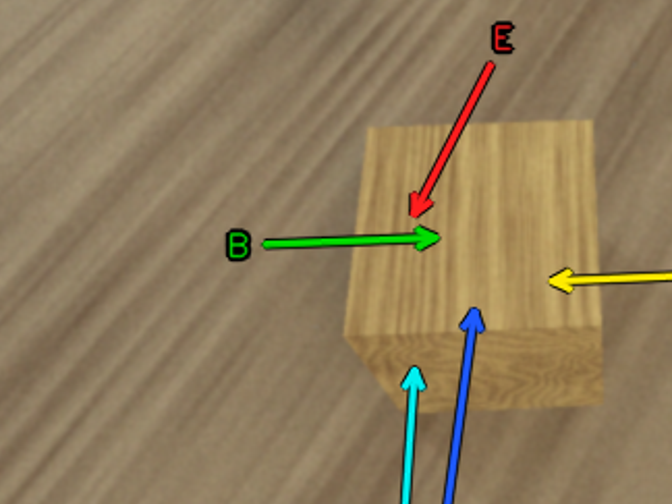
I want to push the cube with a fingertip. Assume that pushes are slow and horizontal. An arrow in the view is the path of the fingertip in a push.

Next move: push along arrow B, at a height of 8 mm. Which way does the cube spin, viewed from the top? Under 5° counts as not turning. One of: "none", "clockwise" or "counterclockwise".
clockwise
